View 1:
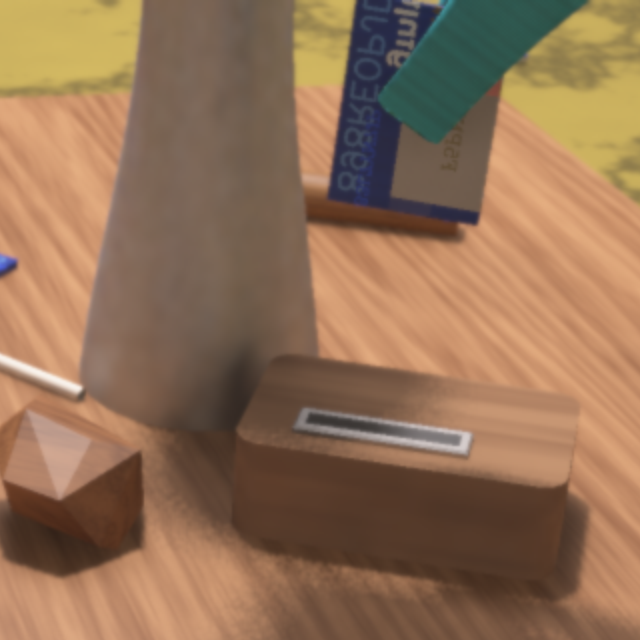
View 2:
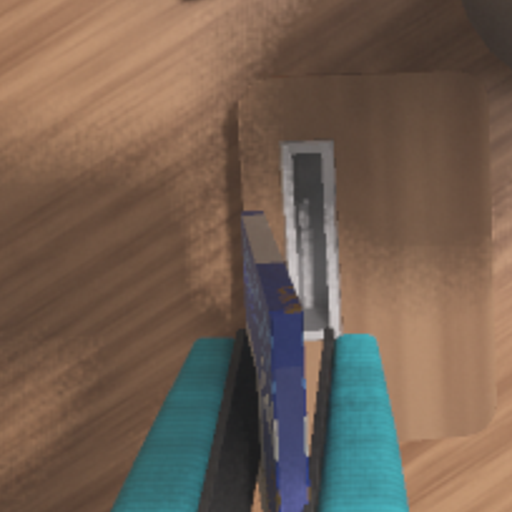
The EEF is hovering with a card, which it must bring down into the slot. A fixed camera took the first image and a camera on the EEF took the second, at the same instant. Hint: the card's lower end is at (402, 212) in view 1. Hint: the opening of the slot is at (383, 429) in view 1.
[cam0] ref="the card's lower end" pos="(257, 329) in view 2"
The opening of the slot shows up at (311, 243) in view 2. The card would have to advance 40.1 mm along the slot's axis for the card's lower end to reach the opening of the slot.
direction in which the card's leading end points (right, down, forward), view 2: [-0.27, -0.15, 0.95]
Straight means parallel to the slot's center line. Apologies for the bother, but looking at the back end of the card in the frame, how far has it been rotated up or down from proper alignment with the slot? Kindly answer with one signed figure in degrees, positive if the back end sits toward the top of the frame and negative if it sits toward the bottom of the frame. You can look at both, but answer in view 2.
-2°
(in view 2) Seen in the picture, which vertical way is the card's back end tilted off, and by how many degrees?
Down, 2°
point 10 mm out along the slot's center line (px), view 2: (308, 258)
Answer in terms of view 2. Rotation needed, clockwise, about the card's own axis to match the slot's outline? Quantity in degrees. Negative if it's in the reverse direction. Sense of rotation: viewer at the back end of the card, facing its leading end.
-1
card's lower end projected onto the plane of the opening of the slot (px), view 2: (284, 244)
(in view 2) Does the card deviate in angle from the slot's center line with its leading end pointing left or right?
left
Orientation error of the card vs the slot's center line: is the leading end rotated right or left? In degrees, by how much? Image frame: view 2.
10° left
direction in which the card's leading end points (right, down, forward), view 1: [-0.14, 0.93, 0.33]
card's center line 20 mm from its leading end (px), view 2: (276, 412)
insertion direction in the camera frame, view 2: [-0.11, -0.12, 0.99]
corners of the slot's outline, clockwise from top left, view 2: (291, 153), (321, 152), (330, 329), (301, 331)
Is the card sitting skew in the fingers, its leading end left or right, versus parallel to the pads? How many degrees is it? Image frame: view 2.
16° left
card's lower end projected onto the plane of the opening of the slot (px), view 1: (380, 439)
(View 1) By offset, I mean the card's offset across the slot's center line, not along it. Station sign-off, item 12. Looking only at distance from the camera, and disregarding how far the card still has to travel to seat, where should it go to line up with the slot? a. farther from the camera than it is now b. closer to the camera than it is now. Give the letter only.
a
